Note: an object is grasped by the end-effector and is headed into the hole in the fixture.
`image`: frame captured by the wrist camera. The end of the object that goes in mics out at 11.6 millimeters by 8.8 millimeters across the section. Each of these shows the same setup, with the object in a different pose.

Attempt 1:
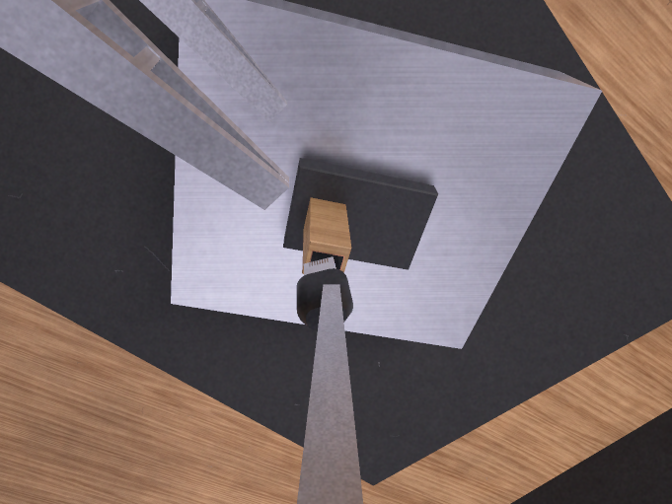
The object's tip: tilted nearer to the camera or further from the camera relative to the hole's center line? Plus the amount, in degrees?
8 degrees further
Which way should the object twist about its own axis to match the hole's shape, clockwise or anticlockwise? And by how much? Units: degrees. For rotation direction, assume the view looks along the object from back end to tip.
26 degrees clockwise
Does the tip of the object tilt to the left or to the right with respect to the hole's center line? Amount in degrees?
2 degrees left
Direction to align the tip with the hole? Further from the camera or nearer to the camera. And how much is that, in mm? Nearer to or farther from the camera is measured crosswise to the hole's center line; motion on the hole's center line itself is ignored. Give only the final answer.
0.5 mm nearer
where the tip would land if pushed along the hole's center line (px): (320, 262)

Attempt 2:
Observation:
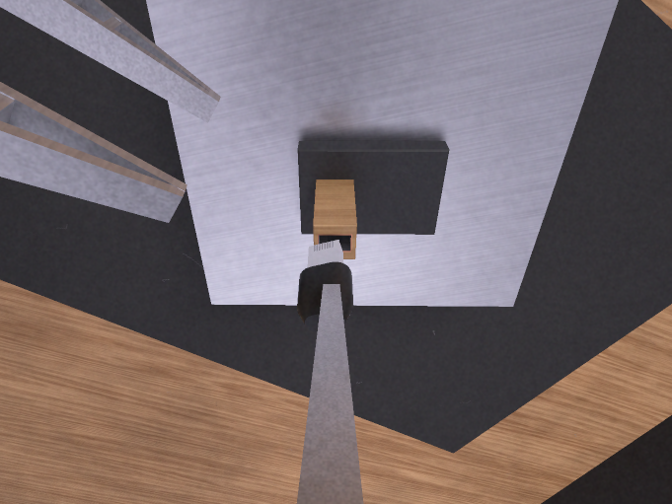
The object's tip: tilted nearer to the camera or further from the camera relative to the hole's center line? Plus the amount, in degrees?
4 degrees nearer
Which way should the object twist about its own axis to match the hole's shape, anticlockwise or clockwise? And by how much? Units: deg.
16 degrees clockwise
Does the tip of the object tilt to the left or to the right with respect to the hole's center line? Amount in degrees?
0 degrees
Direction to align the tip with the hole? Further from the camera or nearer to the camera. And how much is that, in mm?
0.1 mm nearer
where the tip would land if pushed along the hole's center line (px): (326, 243)

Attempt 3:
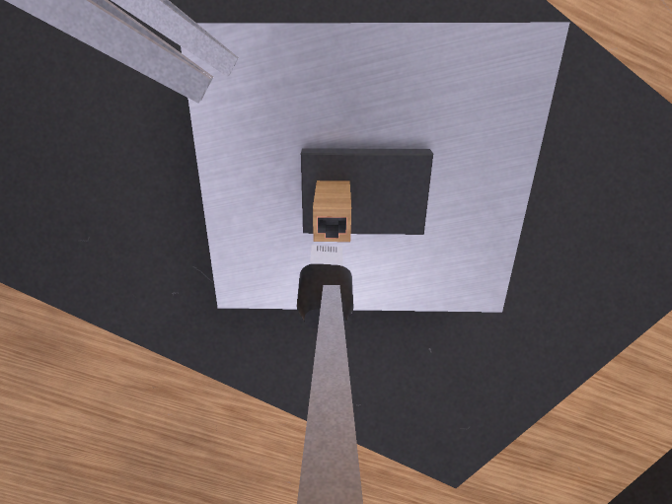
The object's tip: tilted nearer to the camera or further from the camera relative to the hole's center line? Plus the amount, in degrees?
9 degrees nearer
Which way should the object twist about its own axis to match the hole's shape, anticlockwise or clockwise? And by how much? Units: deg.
4 degrees anticlockwise
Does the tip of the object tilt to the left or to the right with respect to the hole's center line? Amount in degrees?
1 degree left
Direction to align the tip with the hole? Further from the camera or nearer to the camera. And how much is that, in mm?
0.1 mm nearer
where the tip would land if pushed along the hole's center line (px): (327, 225)

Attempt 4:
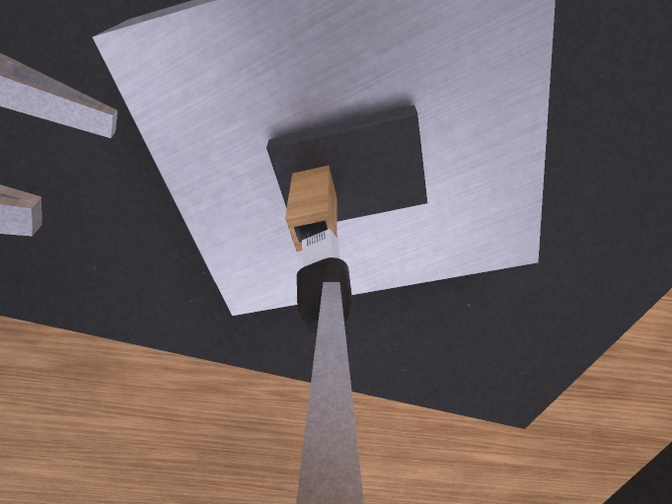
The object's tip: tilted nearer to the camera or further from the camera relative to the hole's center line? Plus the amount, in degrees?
14 degrees nearer
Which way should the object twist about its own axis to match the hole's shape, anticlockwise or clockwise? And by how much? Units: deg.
15 degrees clockwise
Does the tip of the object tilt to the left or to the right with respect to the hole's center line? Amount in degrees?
5 degrees left
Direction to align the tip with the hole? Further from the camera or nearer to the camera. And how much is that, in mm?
0.9 mm further
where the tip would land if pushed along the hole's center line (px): (320, 230)

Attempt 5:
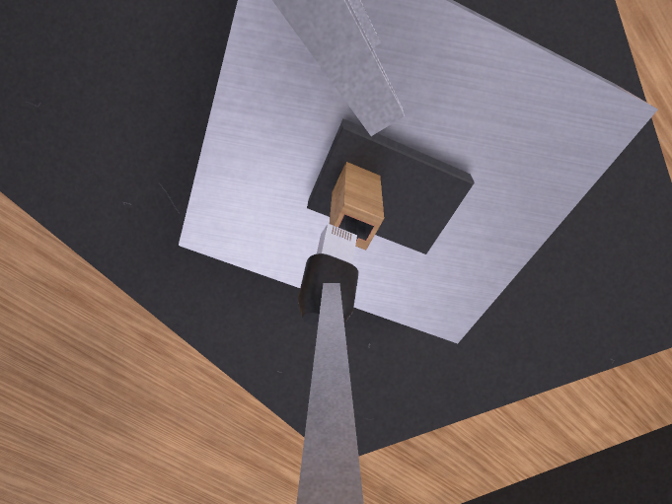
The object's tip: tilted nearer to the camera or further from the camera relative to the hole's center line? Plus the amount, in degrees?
18 degrees nearer
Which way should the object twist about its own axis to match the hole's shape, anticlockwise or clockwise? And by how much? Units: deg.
2 degrees anticlockwise
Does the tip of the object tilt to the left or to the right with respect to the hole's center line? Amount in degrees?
6 degrees right
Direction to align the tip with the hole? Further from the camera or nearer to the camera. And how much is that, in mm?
2.7 mm further
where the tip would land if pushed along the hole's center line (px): (339, 221)

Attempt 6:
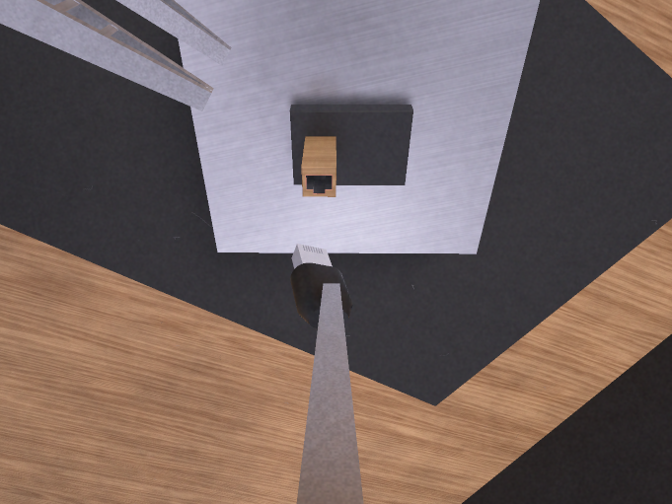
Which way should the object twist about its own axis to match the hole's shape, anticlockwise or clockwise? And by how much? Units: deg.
21 degrees anticlockwise
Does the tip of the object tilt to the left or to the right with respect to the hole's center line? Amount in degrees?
12 degrees left
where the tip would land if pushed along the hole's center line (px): (314, 182)
